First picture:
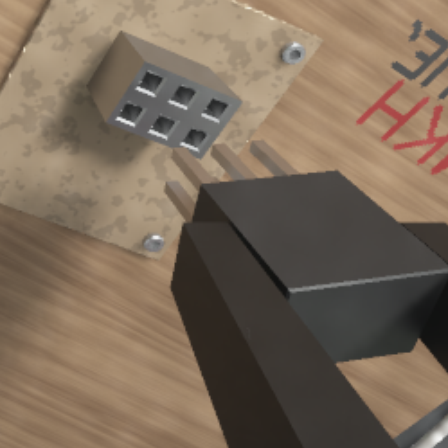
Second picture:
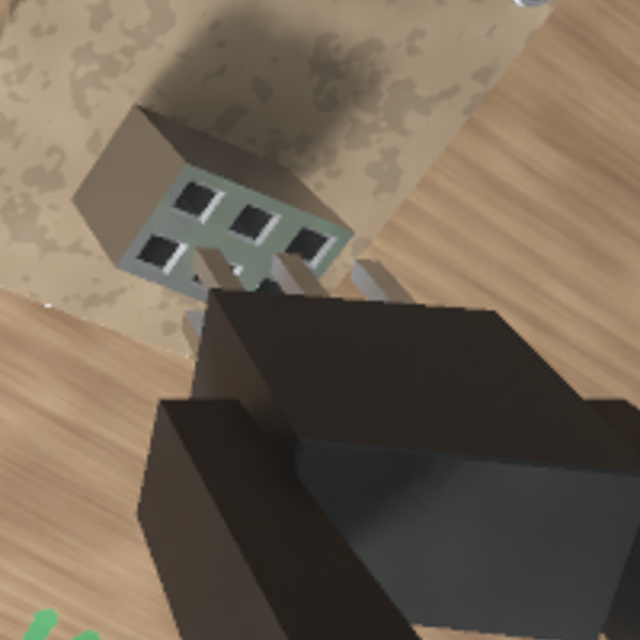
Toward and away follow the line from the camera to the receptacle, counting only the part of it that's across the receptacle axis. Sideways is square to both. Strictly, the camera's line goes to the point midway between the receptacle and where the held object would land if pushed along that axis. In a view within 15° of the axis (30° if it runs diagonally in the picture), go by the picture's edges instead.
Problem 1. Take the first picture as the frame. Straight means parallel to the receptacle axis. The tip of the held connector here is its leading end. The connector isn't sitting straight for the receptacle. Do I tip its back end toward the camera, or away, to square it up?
Toward

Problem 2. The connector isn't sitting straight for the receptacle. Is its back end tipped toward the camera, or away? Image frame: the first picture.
Away

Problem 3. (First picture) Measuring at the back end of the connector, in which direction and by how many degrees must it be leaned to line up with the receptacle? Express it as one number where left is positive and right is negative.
+4°

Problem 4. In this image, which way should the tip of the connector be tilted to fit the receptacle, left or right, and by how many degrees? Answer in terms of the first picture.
Right, 4 degrees

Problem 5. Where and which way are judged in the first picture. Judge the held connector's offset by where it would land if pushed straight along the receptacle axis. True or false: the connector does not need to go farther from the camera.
True

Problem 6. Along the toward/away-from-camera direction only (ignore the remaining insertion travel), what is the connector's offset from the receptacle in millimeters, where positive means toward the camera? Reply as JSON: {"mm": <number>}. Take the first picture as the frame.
{"mm": -4.3}

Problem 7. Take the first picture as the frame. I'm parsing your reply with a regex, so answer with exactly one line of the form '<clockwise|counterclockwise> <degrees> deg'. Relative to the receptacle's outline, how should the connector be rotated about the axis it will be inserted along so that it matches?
clockwise 24 deg
